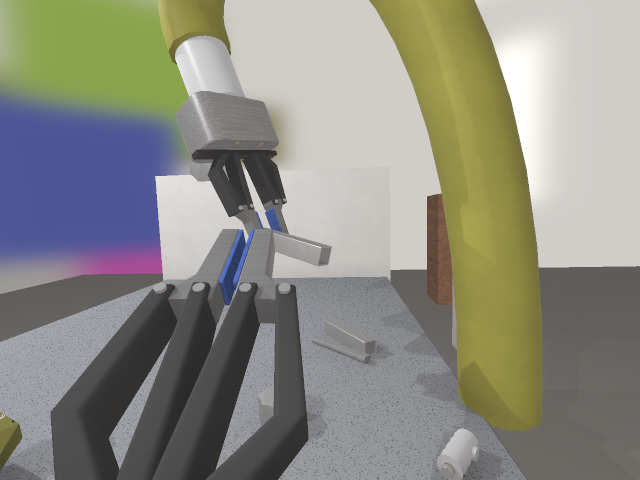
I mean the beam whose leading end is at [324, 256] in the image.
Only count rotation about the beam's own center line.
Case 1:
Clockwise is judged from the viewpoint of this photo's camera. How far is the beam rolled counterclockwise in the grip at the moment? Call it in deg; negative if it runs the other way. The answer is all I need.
-14

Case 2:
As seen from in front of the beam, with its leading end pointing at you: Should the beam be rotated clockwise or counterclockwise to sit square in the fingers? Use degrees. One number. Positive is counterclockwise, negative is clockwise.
14
